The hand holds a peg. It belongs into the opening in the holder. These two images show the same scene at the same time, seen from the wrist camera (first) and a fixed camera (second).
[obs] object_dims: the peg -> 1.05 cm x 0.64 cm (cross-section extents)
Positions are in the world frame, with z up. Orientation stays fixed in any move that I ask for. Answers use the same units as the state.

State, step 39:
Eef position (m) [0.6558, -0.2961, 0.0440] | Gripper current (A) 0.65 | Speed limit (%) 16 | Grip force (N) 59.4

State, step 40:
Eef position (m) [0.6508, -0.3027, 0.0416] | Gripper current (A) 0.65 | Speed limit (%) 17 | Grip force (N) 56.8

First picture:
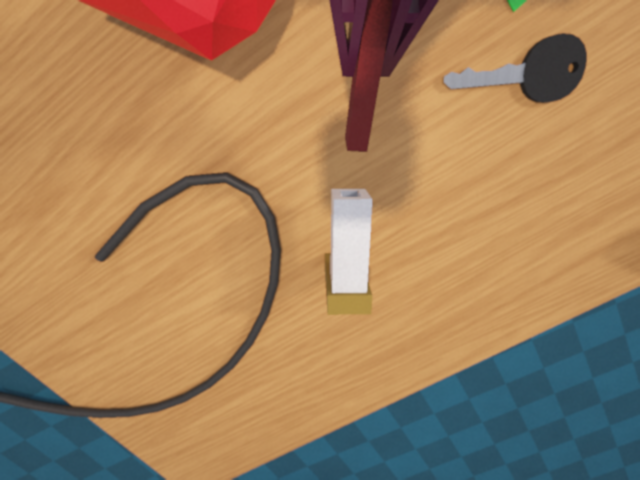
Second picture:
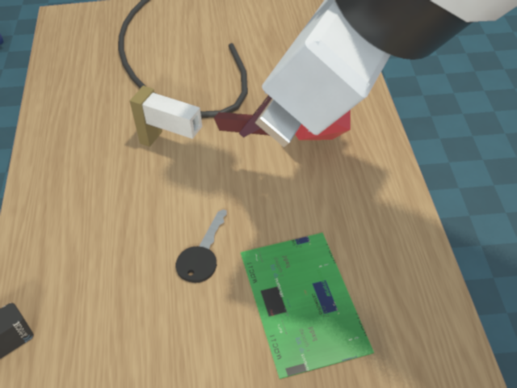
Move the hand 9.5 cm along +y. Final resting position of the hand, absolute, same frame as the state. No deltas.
[0.6508, -0.2077, 0.0416]
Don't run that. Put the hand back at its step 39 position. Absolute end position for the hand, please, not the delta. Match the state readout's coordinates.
[0.6558, -0.2961, 0.0440]
